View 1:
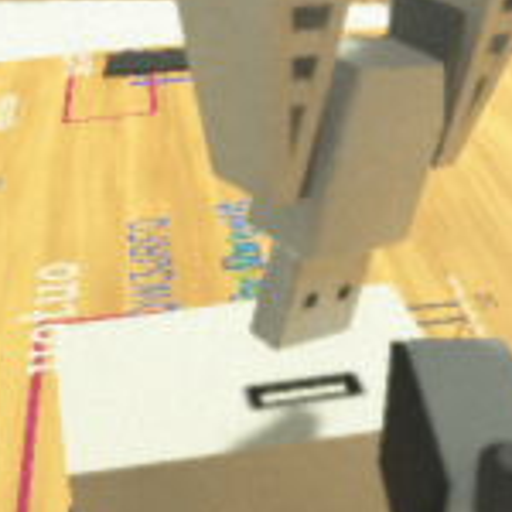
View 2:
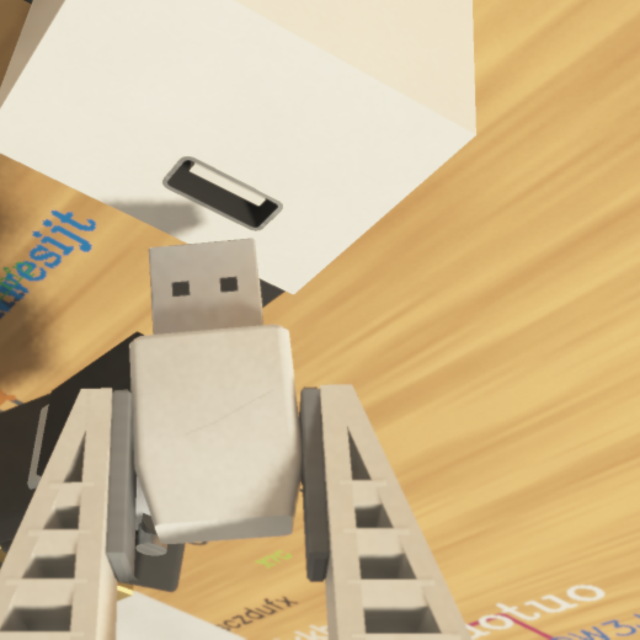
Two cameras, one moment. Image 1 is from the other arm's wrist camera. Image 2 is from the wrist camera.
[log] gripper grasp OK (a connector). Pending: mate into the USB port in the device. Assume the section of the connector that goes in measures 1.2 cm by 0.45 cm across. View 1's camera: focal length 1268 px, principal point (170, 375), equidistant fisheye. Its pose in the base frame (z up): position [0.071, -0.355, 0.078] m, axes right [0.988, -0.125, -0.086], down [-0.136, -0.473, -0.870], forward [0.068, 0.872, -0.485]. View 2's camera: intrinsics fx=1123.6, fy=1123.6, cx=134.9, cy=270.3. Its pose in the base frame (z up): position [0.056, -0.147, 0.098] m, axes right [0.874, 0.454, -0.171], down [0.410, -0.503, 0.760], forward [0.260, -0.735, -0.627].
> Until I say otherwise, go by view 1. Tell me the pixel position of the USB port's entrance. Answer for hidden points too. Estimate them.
(304, 390)

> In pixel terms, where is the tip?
(299, 332)

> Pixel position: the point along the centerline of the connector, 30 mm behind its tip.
(372, 72)

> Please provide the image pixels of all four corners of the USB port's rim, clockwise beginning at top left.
(244, 387), (353, 372), (365, 394), (253, 410)

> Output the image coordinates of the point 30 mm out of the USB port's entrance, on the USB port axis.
(292, 136)

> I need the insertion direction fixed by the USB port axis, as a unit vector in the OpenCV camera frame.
[0.09, 0.87, 0.48]

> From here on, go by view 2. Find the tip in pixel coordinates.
(202, 251)

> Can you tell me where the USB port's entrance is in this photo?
(222, 194)

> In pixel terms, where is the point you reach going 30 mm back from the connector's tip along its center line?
(223, 509)

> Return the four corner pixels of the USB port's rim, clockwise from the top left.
(186, 157), (280, 205), (256, 229), (165, 183)

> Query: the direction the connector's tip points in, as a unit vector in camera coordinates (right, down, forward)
[-0.04, -0.88, 0.48]

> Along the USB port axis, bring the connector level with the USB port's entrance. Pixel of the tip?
(211, 199)

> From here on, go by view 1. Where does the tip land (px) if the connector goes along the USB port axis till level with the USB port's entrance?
(302, 397)

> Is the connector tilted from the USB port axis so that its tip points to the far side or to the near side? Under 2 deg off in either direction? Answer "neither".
neither

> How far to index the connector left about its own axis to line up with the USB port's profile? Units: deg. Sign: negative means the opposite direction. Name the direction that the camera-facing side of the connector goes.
33

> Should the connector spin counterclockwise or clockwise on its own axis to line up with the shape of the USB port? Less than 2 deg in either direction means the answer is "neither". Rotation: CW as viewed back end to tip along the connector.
Clockwise

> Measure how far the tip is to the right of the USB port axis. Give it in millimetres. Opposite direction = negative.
-0.3

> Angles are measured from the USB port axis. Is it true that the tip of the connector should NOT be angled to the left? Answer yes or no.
yes

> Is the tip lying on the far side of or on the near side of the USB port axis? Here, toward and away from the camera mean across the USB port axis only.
Near side

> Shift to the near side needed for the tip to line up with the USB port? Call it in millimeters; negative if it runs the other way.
-1.6
